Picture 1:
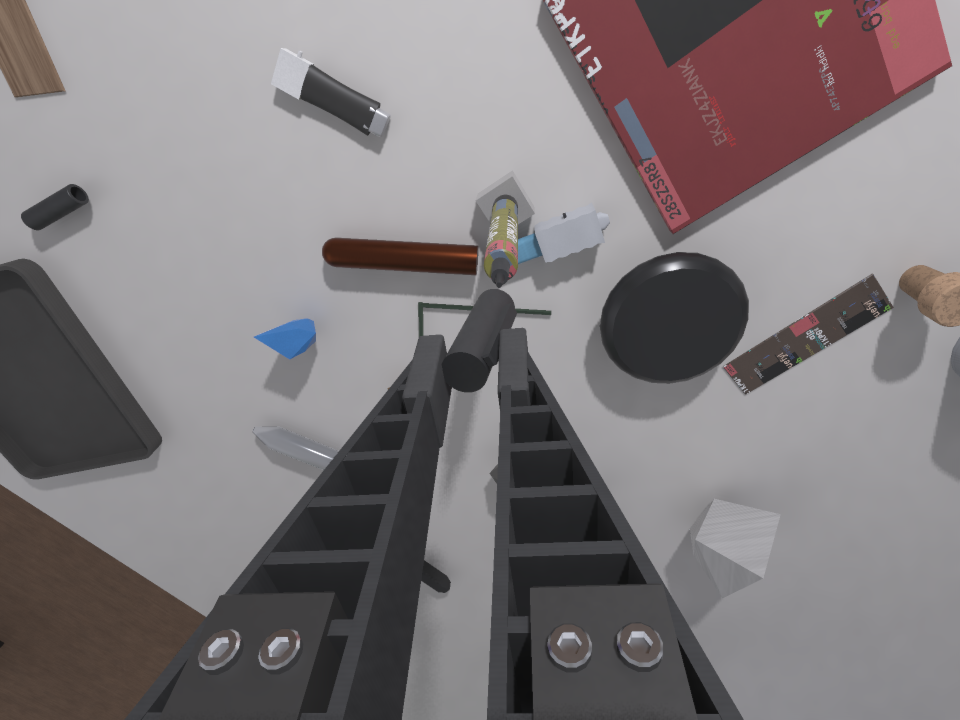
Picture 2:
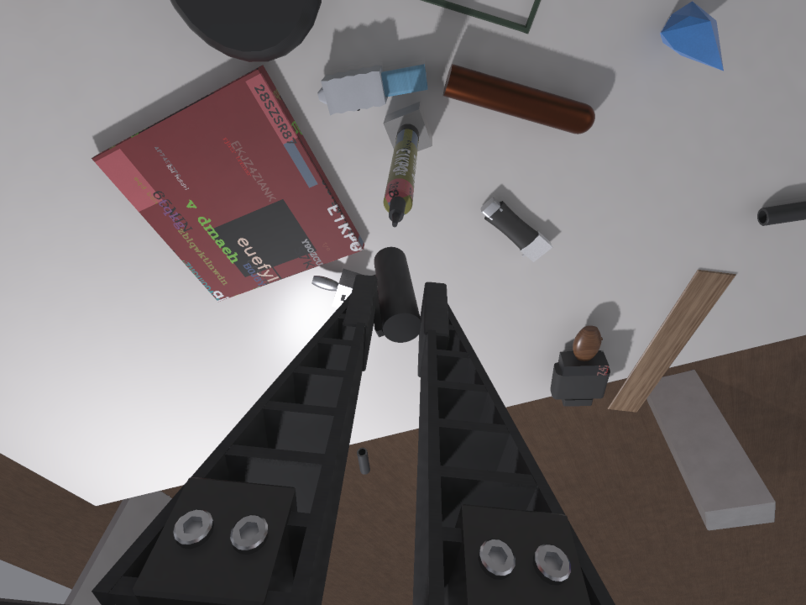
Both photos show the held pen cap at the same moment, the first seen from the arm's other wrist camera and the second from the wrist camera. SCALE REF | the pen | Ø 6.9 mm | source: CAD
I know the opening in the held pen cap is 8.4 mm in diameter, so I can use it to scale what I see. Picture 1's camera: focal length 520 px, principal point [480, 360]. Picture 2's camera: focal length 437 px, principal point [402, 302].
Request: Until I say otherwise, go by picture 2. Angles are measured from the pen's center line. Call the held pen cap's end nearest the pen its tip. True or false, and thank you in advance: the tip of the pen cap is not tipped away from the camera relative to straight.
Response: False
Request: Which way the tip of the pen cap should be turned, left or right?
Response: It should be turned to the right.
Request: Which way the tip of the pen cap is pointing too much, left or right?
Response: It points too much to the left.
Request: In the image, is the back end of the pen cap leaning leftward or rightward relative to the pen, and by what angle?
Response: Rightward, 10°
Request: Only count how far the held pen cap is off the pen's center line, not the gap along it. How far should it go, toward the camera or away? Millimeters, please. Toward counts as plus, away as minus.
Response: +2.1 mm
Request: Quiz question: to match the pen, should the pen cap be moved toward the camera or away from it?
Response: Toward it
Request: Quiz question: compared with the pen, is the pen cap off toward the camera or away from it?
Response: Away from it
